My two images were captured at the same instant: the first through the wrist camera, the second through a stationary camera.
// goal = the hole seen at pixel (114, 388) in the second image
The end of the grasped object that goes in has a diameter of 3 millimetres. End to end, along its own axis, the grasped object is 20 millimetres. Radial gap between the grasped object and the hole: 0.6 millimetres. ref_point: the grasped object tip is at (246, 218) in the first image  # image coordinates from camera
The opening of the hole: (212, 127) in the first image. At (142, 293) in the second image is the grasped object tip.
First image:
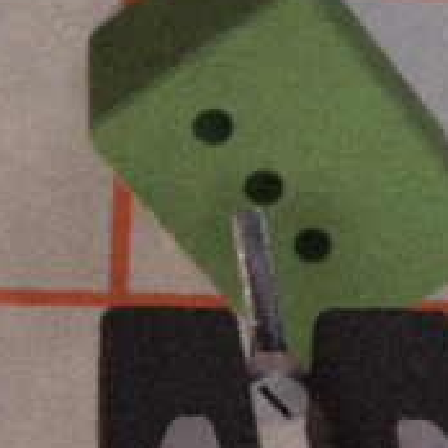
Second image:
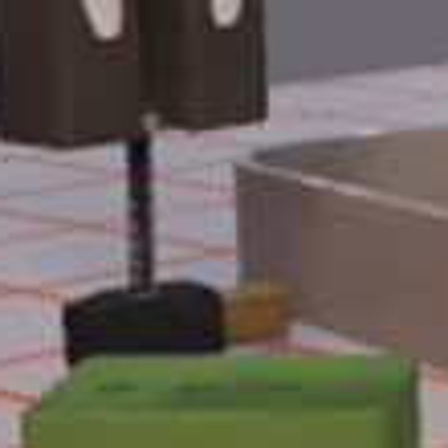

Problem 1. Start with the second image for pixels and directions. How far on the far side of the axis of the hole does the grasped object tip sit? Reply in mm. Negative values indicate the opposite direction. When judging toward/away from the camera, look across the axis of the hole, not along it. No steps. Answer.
-1
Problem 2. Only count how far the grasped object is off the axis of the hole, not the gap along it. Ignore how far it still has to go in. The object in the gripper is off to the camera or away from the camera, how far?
To the camera, 1 mm.
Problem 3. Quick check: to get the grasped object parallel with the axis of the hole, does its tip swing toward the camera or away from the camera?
Toward
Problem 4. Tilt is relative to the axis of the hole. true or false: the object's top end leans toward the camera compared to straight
true
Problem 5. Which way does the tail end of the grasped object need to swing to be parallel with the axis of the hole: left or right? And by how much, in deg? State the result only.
Left, 2 degrees
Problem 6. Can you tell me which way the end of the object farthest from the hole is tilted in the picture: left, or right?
Right
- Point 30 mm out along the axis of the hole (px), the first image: (255, 353)
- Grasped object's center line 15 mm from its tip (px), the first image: (267, 350)
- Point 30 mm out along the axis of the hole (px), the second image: (98, 108)
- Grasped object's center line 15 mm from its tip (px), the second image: (139, 154)
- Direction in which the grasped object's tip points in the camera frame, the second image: [-0.03, 0.97, 0.24]
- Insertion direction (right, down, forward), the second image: [0.02, 0.98, 0.18]
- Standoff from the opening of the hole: 10 mm
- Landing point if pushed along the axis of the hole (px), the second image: (148, 388)
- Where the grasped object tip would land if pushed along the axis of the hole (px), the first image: (233, 152)
